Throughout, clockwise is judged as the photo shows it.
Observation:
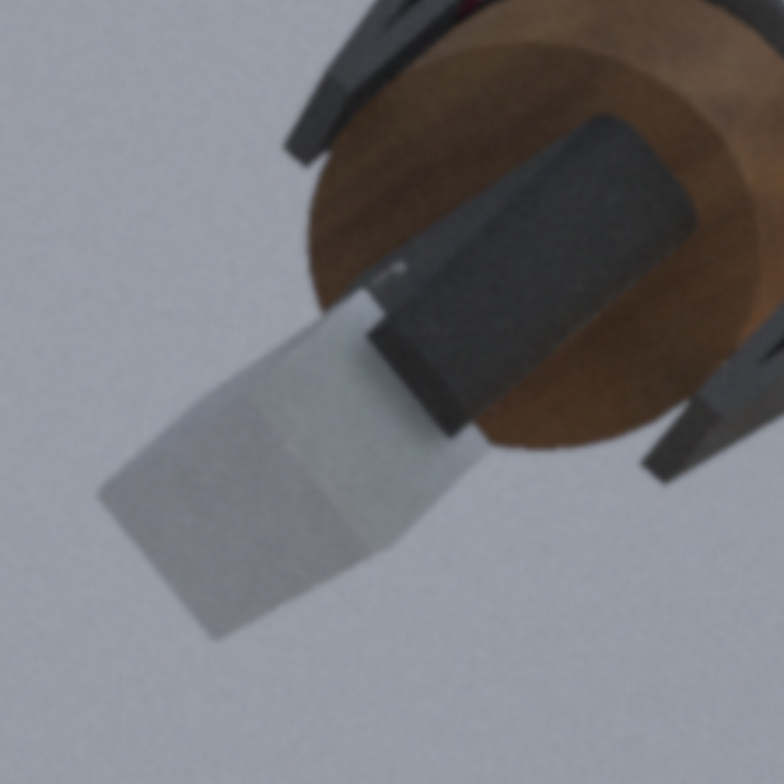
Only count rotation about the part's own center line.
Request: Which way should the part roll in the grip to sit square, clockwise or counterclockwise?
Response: counterclockwise
